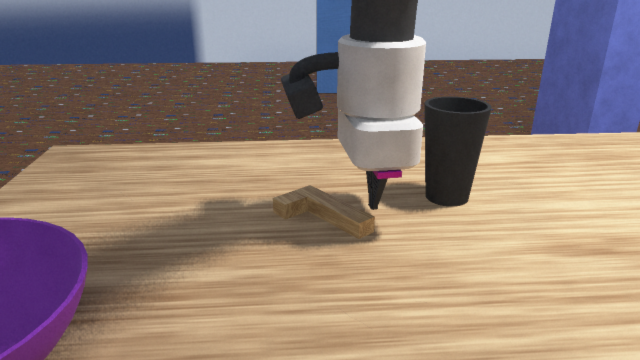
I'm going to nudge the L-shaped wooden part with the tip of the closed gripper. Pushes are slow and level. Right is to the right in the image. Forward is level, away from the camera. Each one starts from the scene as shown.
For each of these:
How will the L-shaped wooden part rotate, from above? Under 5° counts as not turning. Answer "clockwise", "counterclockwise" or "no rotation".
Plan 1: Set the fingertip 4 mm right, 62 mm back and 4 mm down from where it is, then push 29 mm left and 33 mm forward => no rotation
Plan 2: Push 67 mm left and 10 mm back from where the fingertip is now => clockwise
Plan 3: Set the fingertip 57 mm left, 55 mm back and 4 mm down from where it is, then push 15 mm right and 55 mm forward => counterclockwise
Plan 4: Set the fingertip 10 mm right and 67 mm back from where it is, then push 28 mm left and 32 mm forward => no rotation
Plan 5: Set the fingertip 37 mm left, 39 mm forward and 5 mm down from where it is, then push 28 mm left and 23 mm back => counterclockwise
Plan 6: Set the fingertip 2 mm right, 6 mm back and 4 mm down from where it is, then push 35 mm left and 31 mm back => clockwise
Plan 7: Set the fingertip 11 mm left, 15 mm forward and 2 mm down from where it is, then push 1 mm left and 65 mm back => clockwise
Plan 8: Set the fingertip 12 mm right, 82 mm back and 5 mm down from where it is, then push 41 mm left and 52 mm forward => no rotation
